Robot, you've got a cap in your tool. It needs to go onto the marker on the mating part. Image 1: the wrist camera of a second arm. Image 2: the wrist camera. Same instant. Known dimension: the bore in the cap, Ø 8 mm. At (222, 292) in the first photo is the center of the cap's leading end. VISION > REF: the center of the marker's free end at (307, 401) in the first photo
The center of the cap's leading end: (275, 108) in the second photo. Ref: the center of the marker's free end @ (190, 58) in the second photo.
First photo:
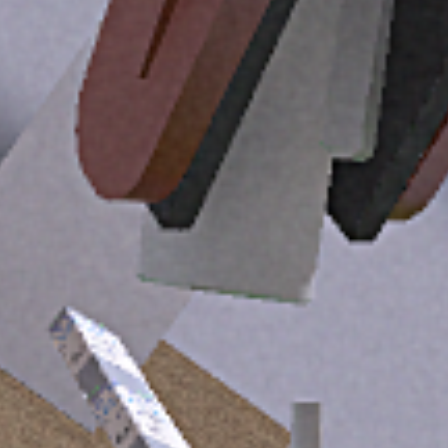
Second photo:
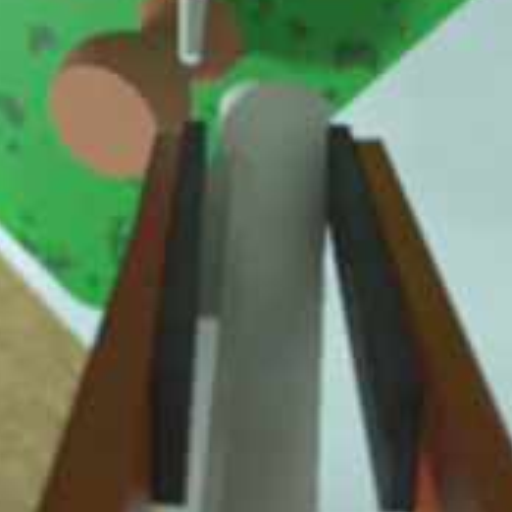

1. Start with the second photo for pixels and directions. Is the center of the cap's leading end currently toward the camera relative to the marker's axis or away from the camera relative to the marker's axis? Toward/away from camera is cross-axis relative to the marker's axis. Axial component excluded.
Toward

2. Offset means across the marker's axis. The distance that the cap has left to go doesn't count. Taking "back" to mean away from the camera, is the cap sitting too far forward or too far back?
too far forward

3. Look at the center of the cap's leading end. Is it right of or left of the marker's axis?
Right

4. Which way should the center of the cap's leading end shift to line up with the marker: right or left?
Left

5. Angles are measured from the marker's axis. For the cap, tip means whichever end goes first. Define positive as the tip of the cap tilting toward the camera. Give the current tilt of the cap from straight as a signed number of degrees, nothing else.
-5.0

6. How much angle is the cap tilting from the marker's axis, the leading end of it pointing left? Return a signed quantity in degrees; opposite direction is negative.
-4.7

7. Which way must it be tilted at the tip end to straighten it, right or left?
left
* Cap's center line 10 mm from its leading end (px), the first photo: (245, 134)
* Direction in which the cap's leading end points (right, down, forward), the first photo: [-0.15, 0.99, 0.05]
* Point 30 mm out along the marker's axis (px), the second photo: (176, 345)
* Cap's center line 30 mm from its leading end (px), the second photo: (251, 421)
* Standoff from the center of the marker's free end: 7.3 mm
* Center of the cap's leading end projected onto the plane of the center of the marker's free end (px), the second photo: (274, 47)
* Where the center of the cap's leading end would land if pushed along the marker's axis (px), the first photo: (219, 407)

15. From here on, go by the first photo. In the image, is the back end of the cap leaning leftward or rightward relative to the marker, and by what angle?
Rightward, 6.7°

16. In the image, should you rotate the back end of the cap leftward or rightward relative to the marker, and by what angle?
Leftward, 6.7°

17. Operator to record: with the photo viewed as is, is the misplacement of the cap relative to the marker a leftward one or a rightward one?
Leftward
